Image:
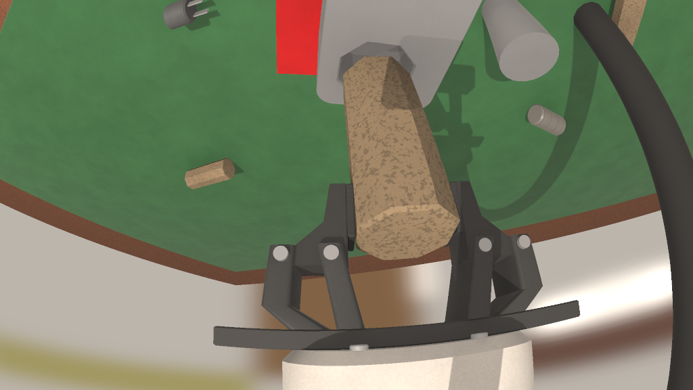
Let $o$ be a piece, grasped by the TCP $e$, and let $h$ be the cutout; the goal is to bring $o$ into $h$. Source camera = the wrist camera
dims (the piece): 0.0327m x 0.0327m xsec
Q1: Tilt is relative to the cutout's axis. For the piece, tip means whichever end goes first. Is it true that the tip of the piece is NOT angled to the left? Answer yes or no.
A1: no
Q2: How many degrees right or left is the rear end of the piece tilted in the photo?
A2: 3° right.
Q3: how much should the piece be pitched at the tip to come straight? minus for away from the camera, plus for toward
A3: +12°
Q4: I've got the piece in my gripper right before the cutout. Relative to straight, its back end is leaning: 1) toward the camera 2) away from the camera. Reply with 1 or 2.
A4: 1
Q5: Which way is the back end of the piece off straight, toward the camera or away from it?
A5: Toward the camera, by 12°.
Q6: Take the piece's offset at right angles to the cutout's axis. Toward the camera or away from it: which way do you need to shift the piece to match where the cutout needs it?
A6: Toward
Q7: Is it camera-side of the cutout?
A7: No.
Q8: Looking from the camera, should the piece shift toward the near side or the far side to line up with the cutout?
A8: Near side
